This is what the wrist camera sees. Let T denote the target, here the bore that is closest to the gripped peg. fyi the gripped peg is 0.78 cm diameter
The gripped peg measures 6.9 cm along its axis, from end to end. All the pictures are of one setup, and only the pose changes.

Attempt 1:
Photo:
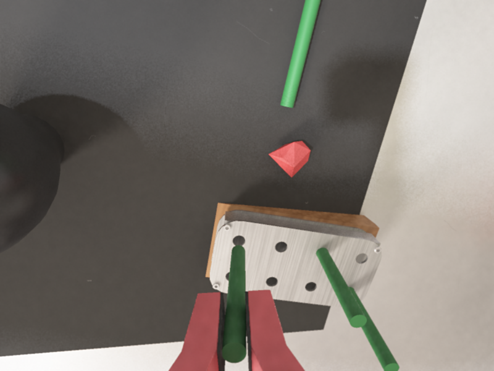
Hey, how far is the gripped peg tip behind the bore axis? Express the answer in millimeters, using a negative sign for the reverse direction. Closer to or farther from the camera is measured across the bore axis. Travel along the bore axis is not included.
-3.9
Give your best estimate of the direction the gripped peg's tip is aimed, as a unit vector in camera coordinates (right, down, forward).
[-0.01, -0.22, 0.98]
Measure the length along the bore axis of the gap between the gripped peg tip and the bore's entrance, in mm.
17.1

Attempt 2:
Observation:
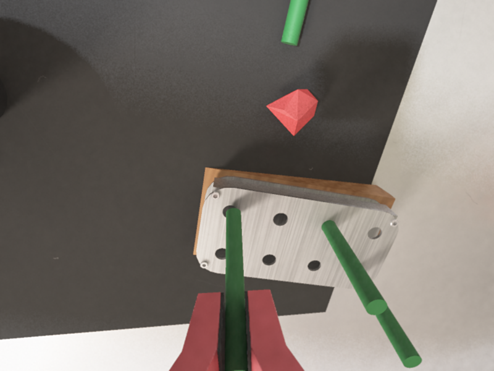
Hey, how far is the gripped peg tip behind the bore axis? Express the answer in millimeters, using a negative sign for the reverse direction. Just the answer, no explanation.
-1.0
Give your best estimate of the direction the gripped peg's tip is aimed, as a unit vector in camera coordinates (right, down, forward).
[-0.05, -0.69, 0.72]
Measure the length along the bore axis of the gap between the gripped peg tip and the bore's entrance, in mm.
2.7

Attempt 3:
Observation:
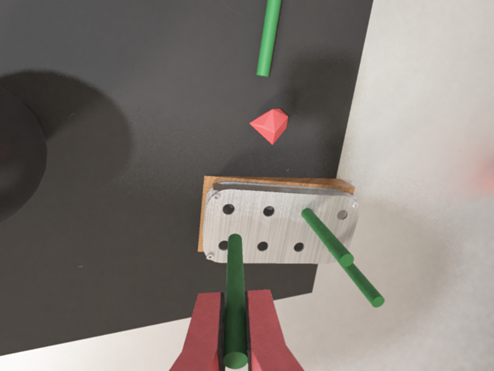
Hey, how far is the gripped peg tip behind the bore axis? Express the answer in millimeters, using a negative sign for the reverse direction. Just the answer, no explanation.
3.9
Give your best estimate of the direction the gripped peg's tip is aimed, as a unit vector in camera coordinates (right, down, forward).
[-0.04, -0.36, 0.93]
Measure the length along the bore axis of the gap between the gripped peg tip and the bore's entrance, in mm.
30.4

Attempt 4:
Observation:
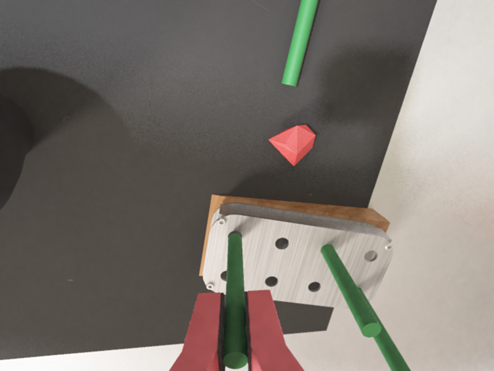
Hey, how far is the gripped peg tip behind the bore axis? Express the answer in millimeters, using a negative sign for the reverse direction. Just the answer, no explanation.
0.0
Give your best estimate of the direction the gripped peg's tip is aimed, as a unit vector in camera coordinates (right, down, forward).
[-0.04, -0.36, 0.93]
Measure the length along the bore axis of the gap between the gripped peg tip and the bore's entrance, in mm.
2.7

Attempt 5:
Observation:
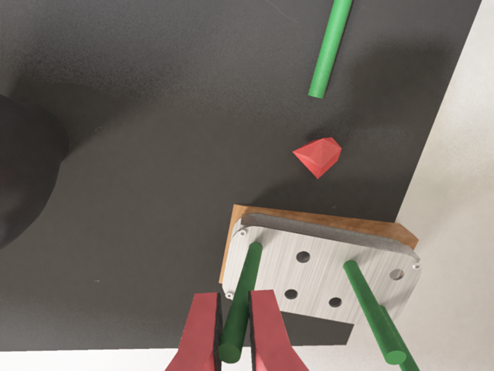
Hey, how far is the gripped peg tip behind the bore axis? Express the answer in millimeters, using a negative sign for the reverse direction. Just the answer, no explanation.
-0.1
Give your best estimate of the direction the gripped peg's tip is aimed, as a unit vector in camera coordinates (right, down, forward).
[0.15, -0.25, 0.96]
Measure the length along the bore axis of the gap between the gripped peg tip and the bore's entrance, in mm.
0.8

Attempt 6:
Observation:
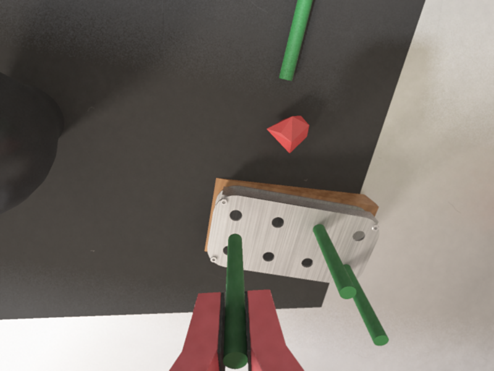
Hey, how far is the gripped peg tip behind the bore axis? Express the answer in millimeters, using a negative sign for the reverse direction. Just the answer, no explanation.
1.4
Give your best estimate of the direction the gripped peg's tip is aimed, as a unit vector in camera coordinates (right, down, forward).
[-0.04, -0.36, 0.93]
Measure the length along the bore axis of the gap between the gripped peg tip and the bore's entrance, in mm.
24.3
